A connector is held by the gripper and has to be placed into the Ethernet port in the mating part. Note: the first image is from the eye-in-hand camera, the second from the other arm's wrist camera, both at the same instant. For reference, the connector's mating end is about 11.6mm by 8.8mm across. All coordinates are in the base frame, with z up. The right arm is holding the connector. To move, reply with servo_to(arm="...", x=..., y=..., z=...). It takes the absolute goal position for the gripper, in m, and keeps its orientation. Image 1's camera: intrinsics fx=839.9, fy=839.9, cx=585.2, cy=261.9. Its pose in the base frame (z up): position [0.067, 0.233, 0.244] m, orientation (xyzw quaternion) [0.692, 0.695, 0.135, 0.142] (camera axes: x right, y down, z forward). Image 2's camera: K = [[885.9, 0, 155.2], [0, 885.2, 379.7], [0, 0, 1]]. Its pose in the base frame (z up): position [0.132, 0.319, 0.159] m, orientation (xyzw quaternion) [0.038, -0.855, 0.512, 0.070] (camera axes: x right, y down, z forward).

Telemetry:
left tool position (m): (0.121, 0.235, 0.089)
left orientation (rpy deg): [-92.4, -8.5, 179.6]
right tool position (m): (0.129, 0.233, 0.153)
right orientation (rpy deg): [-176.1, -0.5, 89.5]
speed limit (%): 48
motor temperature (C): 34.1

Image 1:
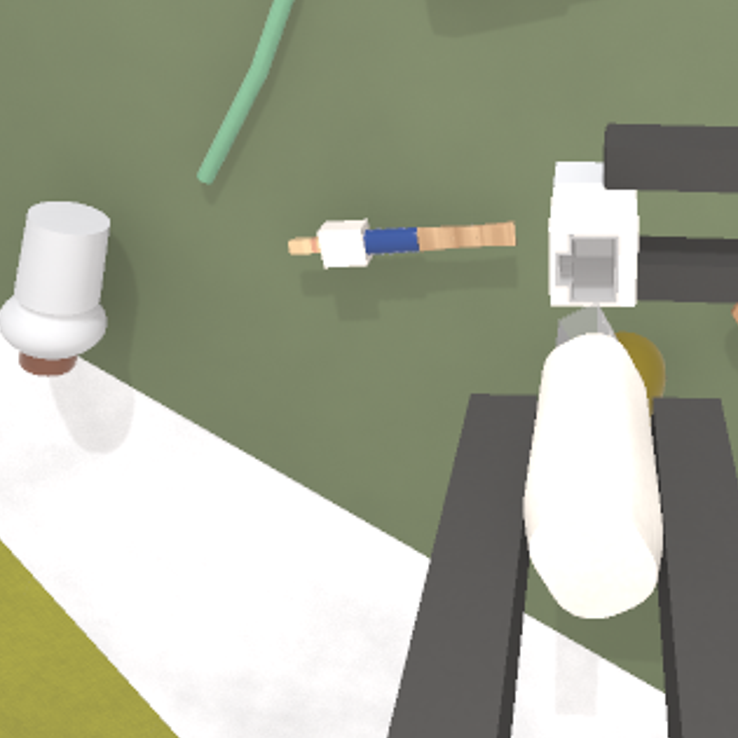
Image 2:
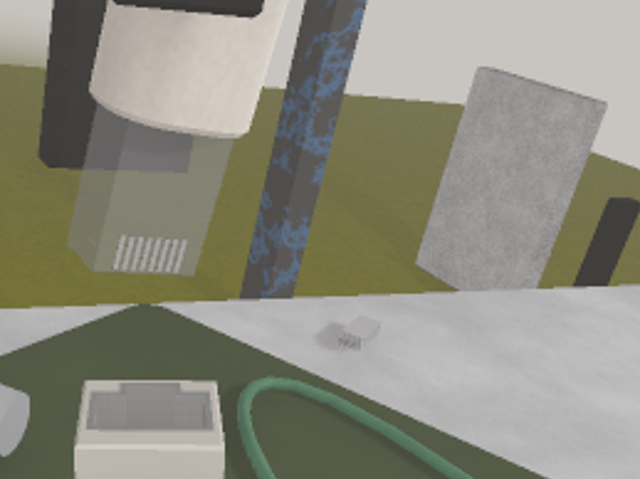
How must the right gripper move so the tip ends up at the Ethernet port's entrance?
servo_to(arm="right", x=0.124, y=0.233, z=0.136)
